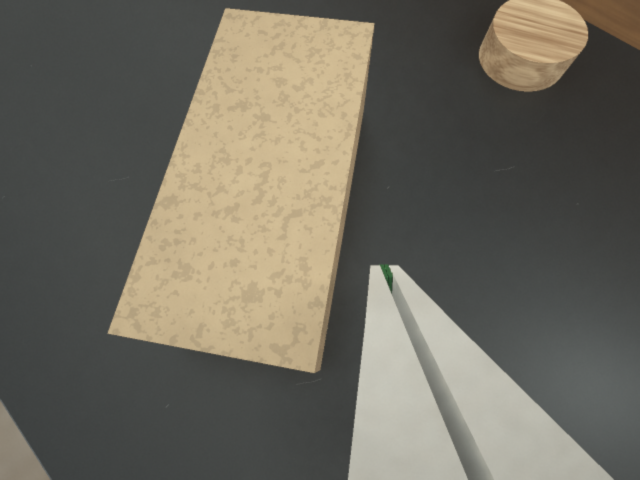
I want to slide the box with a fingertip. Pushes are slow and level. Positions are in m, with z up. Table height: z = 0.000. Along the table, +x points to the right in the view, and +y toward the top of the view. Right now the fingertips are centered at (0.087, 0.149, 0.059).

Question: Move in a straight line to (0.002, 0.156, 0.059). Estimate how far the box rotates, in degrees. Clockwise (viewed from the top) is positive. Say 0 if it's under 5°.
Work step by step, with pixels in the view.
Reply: The push goes from (383, 273) to (211, 262).
In the view, it goes mostly left.
The center of mass is at (272, 189). Projected to the push's height, it's at (266, 170).
The push's line passes below the center of mass.
Pushing left, below the center of mass, turns it clockwise.
Answer: 31

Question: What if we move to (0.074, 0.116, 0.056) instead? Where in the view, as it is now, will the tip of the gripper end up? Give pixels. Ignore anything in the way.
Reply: (359, 345)

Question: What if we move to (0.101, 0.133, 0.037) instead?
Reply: (405, 313)

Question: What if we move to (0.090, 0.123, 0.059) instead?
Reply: (392, 328)

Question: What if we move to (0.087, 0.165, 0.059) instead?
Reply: (381, 242)
